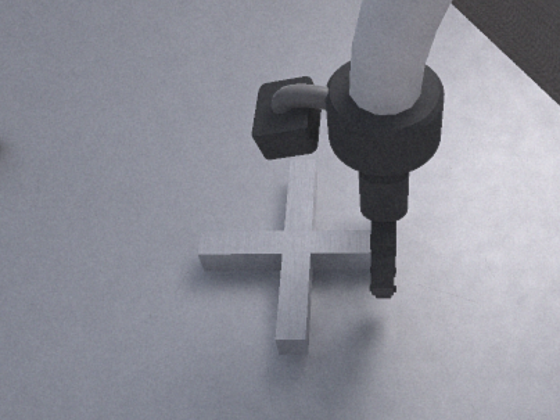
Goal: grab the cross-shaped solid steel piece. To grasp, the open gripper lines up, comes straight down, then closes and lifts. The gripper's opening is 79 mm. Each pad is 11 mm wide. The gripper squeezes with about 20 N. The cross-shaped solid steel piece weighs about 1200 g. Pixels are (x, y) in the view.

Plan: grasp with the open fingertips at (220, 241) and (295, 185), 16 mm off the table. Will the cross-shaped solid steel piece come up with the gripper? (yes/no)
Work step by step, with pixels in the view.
Way in: a finger hits the cross-shaped solid steel piece at (222, 241).
Answer: no
